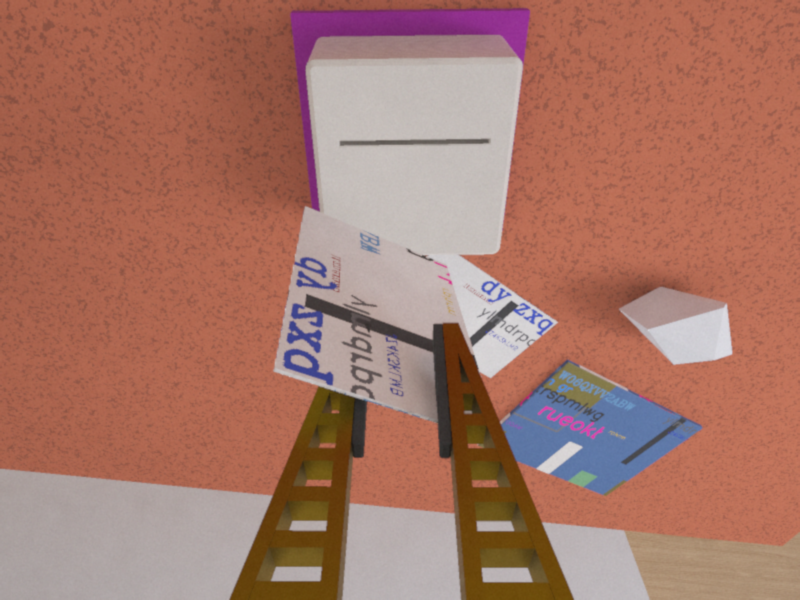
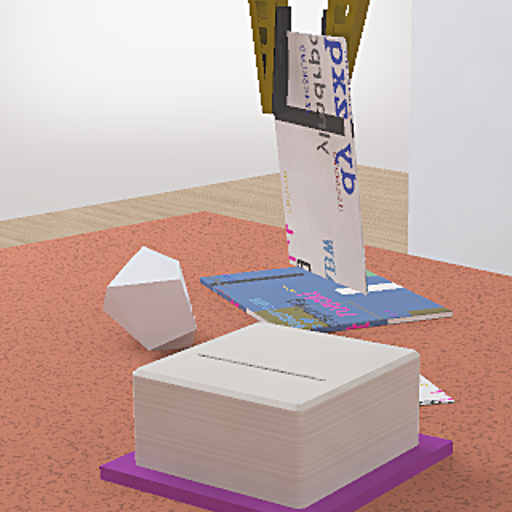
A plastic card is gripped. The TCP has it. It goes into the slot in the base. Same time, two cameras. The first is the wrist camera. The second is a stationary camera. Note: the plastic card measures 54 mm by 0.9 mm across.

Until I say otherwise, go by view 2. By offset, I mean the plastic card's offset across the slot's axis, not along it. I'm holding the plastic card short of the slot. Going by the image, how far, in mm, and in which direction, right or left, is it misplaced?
24 mm, right

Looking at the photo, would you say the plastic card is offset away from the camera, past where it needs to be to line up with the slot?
Yes

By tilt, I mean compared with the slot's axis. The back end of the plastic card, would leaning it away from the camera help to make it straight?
Yes

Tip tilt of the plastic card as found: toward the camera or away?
As found, the tip is tilted 2.9° away from the camera.

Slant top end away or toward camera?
away

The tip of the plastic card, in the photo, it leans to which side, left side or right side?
right

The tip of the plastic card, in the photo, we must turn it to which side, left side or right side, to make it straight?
left

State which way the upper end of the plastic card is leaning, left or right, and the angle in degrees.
Left, 5.4 degrees
